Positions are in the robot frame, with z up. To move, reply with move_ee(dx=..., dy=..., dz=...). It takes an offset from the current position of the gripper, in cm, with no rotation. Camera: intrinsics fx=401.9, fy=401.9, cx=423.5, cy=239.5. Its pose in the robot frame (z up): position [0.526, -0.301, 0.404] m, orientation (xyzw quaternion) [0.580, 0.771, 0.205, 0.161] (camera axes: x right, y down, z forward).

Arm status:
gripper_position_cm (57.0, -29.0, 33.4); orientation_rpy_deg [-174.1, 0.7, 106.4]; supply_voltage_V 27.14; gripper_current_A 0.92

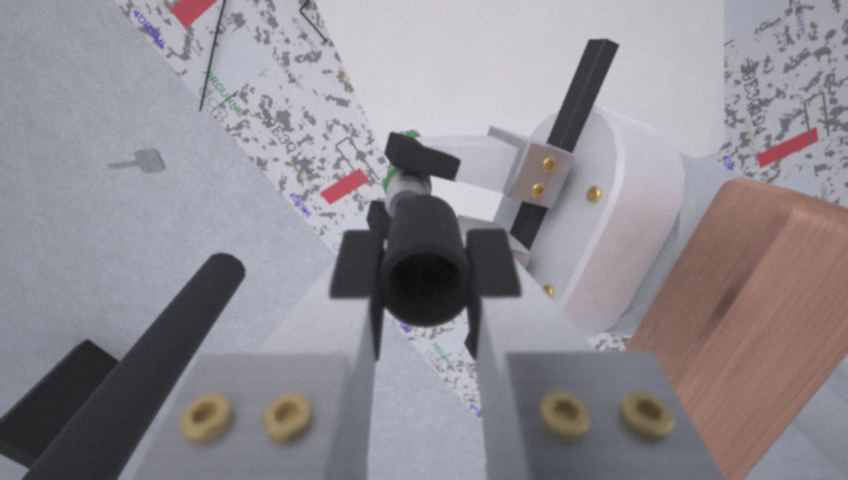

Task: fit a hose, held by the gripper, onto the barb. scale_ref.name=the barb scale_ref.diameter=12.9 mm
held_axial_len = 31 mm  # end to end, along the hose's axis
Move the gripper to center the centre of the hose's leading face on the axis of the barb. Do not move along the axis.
move_ee(dx=0.0, dy=-0.4, dz=0.0)
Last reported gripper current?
0.92 A
